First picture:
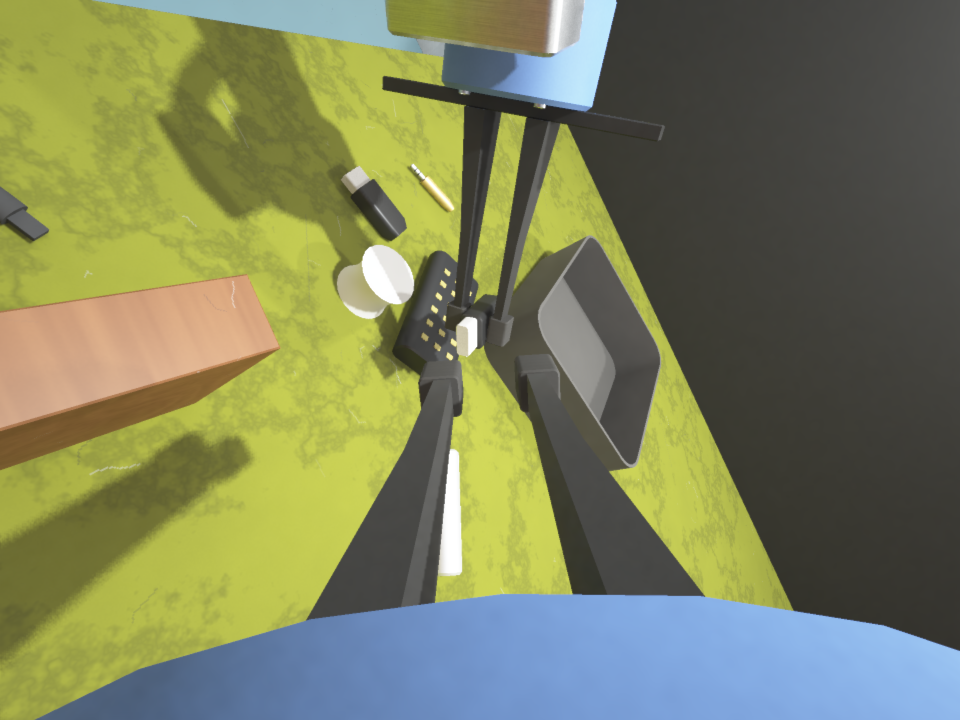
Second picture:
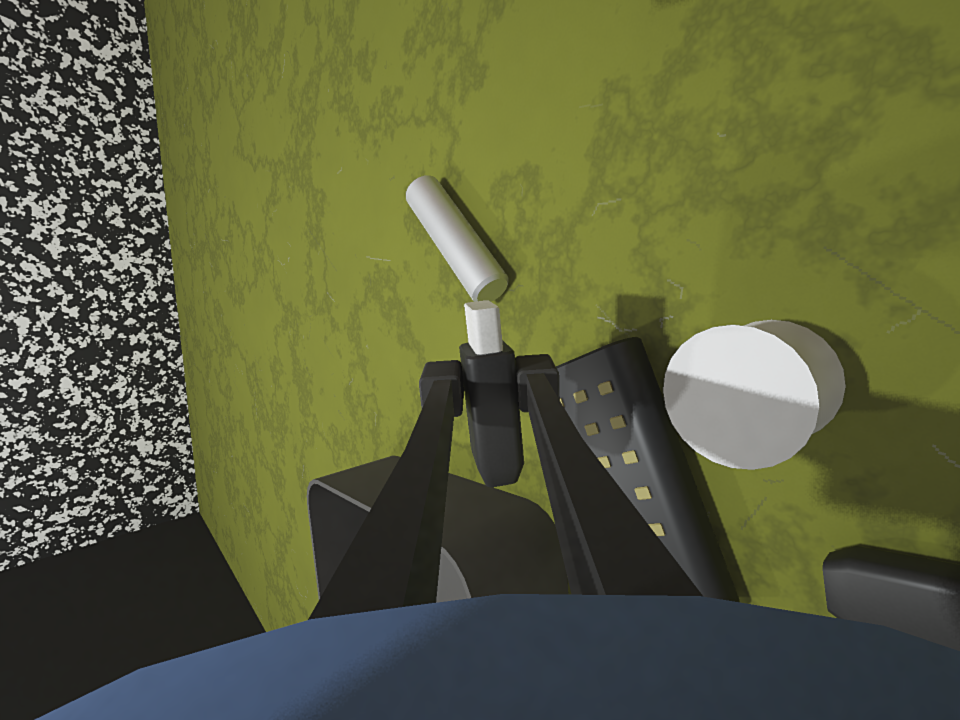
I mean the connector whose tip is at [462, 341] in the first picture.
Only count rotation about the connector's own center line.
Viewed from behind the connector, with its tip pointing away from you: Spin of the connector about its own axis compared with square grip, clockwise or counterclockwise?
clockwise
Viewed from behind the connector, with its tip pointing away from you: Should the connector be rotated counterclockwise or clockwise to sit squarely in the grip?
counterclockwise
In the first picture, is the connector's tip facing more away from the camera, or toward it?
toward
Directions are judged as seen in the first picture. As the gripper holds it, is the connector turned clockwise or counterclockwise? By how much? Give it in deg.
9° counterclockwise
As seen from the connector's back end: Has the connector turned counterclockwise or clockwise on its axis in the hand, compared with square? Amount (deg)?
9° clockwise
